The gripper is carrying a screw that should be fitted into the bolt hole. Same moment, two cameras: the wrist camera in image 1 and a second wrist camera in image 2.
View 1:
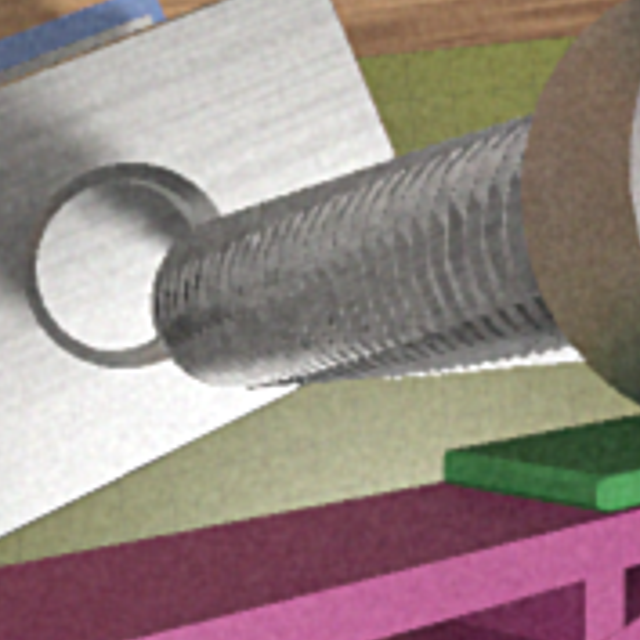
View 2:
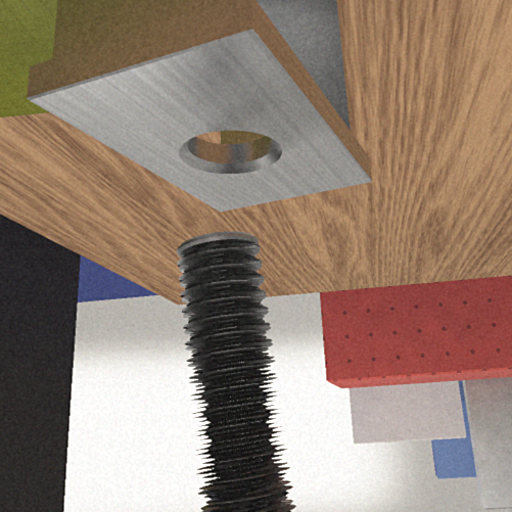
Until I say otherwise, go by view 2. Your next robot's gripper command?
Tilt the screw's back end 5° left, pivoting on its tip. Move the screw 3.5 mm right and 6.5 mm to the near side. Then push it straight in.
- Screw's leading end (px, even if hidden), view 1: x=235, y=302
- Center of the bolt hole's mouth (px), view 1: x=130, y=265
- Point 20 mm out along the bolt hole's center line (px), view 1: x=179, y=268
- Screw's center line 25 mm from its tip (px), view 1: x=311, y=287
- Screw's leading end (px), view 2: x=217, y=243
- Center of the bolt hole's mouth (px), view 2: x=231, y=153
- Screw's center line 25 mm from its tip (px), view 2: x=230, y=351
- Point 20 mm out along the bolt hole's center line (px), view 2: x=233, y=234
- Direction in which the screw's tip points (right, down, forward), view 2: [-0.15, -0.93, 0.33]
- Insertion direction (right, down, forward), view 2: [-0.06, -0.94, 0.34]
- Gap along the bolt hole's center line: 20.2 mm
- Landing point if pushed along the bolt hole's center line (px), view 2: x=216, y=165
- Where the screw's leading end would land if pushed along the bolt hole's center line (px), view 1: x=183, y=297
